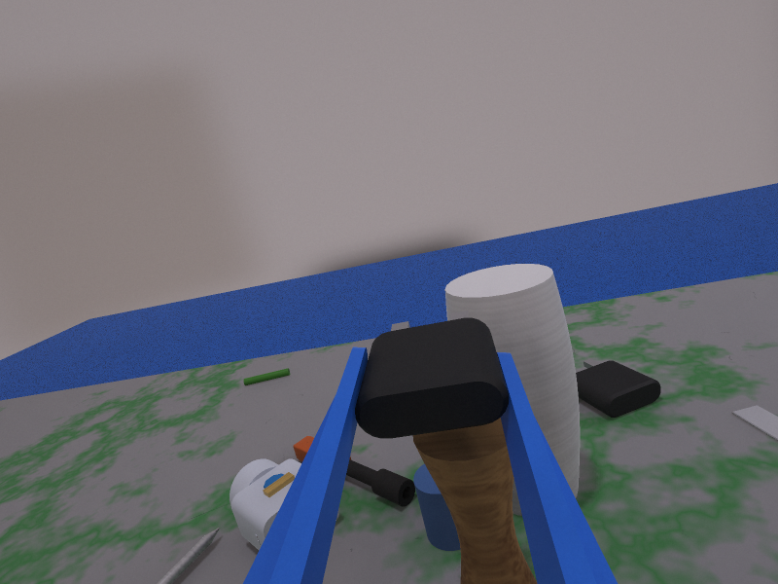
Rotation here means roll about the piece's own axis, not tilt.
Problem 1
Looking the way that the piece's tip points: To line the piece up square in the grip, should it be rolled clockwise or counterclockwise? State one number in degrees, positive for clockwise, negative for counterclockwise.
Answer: 13
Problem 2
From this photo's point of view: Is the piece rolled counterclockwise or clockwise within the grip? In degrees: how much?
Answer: counterclockwise, 13 degrees
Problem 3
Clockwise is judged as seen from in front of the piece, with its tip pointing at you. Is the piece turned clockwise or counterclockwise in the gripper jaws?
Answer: clockwise
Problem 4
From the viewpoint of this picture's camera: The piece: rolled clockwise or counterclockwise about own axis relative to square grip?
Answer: counterclockwise
